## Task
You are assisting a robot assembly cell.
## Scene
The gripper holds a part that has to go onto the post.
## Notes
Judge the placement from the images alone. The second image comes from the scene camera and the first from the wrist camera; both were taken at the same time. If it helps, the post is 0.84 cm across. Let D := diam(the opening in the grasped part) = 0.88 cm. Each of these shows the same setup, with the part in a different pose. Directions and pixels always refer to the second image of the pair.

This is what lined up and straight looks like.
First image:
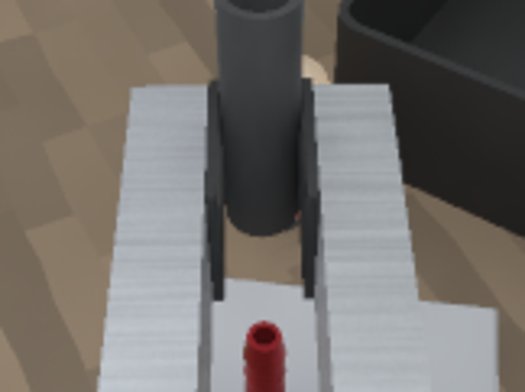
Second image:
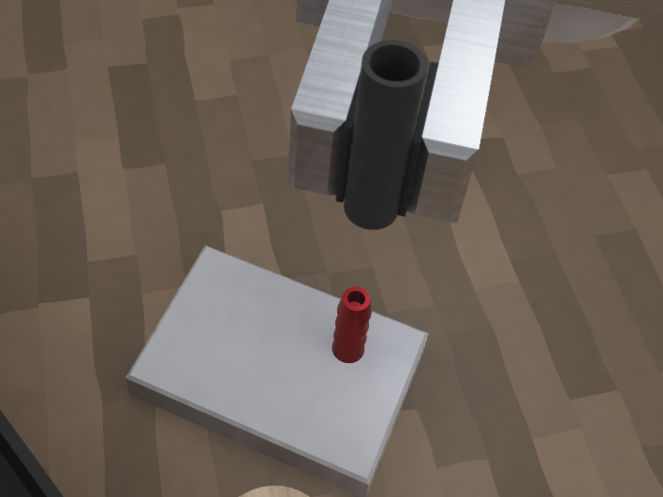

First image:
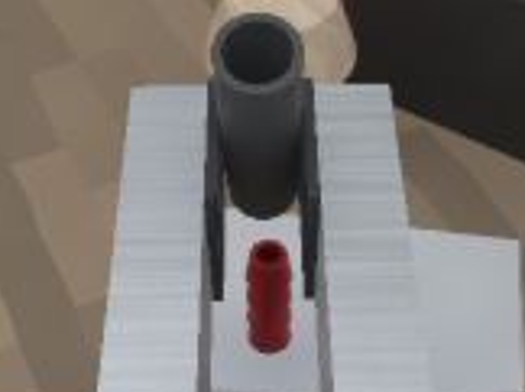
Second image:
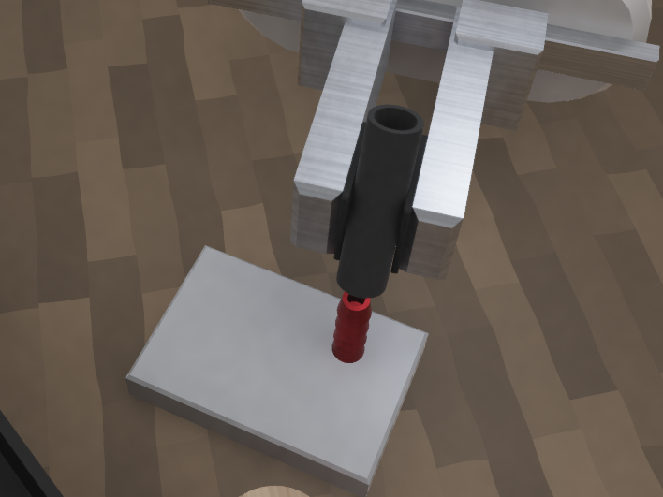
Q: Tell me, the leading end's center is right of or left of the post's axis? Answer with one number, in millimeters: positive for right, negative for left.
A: 1
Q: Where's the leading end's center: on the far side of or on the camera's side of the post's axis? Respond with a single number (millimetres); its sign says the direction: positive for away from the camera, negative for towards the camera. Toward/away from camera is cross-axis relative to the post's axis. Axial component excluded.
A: -4
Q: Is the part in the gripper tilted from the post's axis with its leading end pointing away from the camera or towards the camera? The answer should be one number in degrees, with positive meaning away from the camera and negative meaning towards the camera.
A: -19

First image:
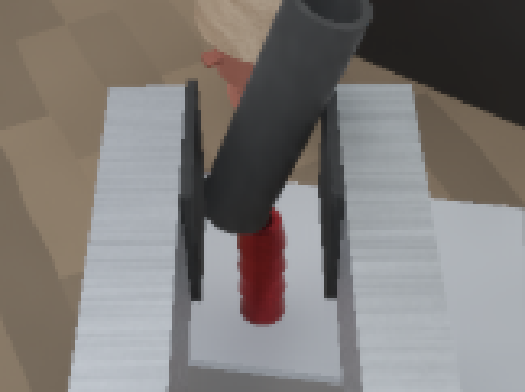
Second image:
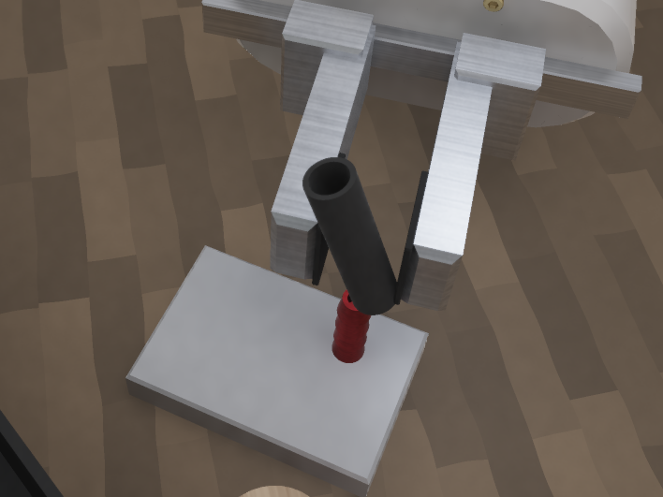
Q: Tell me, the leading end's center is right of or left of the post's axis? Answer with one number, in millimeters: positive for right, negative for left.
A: 4
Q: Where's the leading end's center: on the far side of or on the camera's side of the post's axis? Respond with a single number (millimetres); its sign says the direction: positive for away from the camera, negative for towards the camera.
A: 0
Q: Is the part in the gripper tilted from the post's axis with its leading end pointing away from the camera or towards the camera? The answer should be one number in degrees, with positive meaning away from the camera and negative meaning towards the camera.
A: 0
